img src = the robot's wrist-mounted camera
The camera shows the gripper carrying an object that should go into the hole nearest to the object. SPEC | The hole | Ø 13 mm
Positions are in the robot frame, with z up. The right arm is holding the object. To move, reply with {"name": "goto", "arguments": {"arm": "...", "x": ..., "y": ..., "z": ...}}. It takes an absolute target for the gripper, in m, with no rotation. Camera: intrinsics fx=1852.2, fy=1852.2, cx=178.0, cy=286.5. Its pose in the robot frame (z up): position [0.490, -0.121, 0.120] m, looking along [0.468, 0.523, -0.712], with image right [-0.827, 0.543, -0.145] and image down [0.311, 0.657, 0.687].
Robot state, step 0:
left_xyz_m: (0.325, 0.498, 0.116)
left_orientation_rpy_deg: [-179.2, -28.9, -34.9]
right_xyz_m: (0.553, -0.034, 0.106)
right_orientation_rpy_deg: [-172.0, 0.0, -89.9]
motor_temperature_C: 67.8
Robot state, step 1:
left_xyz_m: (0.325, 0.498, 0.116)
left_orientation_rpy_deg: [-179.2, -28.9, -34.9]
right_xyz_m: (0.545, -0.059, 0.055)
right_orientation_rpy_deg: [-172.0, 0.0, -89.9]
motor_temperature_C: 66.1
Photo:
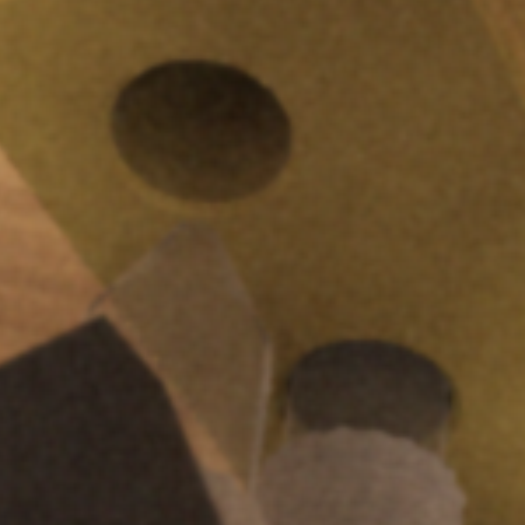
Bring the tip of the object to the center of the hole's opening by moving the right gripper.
{"name": "goto", "arguments": {"arm": "right", "x": 0.545, "y": -0.061, "z": 0.046}}

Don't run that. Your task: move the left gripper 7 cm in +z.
{"name": "goto", "arguments": {"arm": "left", "x": 0.325, "y": 0.498, "z": 0.186}}

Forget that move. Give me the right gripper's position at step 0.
(0.553, -0.034, 0.106)
